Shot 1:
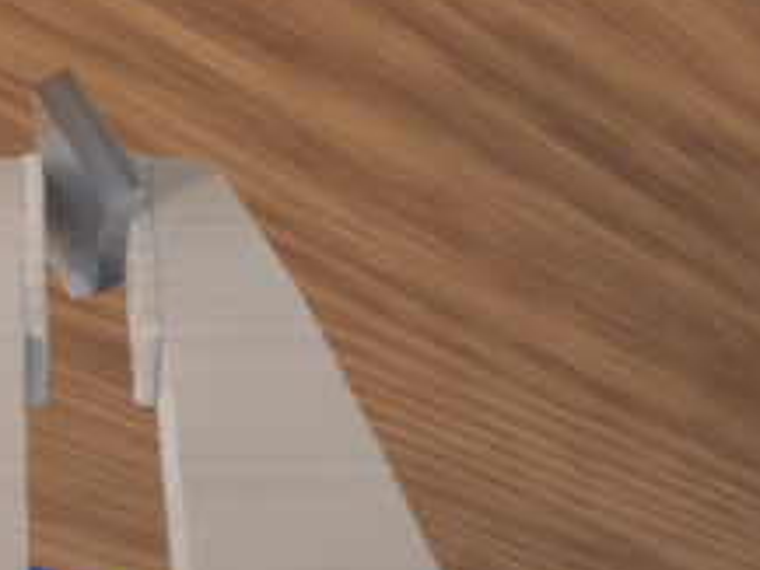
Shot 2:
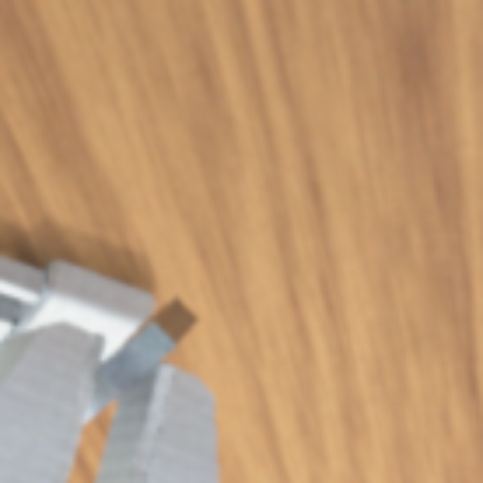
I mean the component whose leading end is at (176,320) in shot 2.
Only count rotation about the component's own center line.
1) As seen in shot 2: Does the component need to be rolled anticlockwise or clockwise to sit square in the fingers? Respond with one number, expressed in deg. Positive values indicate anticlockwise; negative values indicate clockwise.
+30
